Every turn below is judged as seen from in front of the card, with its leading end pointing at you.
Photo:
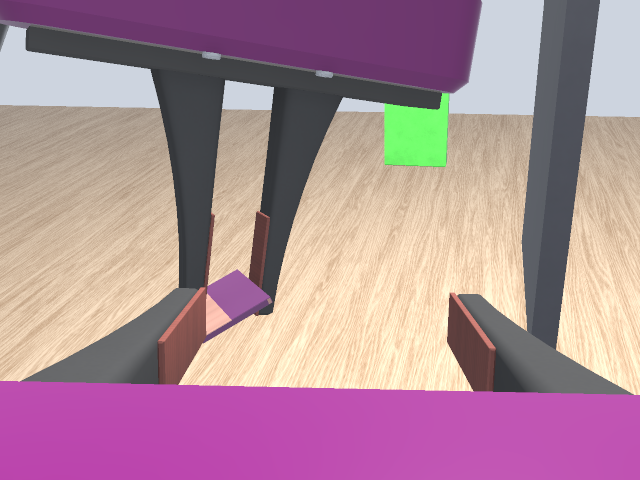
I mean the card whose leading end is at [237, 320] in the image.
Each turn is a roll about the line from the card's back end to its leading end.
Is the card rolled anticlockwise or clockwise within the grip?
anticlockwise
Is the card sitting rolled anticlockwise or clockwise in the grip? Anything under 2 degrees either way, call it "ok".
anticlockwise
